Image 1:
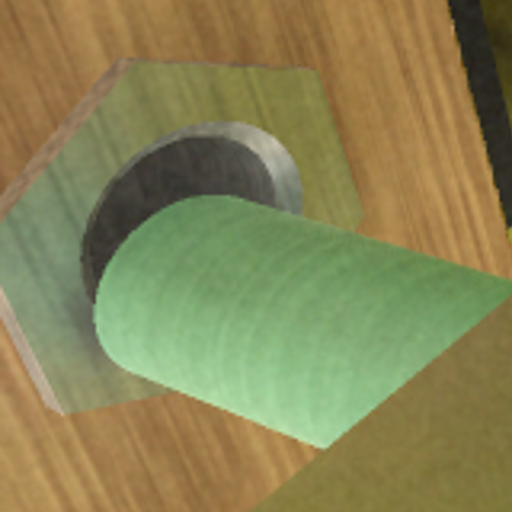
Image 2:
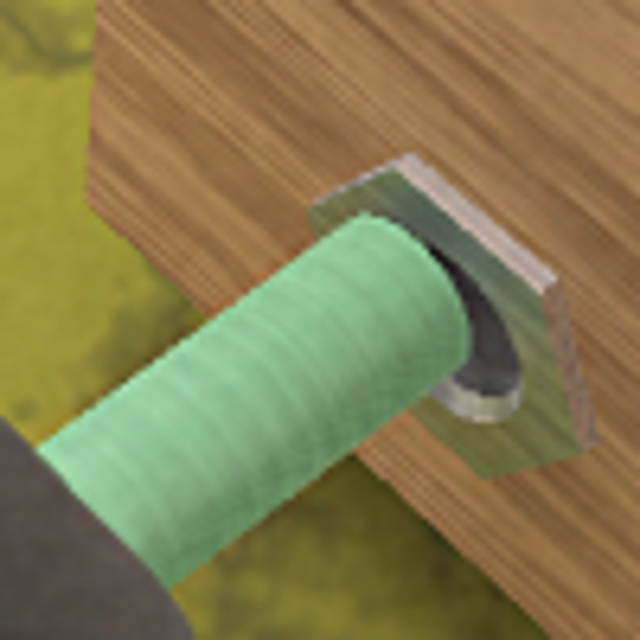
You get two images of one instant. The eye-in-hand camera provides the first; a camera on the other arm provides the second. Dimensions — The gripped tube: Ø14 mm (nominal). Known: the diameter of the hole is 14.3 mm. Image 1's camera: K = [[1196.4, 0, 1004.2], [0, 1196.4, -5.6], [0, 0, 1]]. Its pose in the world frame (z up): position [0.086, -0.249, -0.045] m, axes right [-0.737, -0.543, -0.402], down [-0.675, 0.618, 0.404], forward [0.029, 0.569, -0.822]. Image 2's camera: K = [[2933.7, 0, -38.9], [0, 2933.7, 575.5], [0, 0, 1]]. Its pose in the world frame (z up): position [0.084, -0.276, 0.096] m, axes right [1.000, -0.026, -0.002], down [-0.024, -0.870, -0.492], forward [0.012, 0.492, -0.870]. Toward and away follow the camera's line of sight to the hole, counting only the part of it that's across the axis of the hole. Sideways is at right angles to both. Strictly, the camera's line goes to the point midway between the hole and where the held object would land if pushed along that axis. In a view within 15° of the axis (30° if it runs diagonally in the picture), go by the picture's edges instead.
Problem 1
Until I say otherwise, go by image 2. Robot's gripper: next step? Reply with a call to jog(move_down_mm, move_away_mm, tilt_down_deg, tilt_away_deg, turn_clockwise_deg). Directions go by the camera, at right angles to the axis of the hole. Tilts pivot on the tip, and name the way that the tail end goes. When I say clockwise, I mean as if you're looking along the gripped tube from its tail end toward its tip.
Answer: jog(3.8, 1.3, 0, 0, 0)
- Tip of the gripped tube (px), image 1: (193, 284)
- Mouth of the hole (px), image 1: (201, 229)
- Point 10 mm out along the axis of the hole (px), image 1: (289, 257)
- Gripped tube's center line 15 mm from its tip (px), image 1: (329, 332)
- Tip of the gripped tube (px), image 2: (403, 294)
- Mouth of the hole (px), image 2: (440, 329)
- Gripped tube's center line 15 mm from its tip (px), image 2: (258, 402)
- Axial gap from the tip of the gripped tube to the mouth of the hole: 1.4 mm
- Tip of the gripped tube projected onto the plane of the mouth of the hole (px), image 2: (416, 284)
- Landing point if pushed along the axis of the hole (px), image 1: (181, 280)
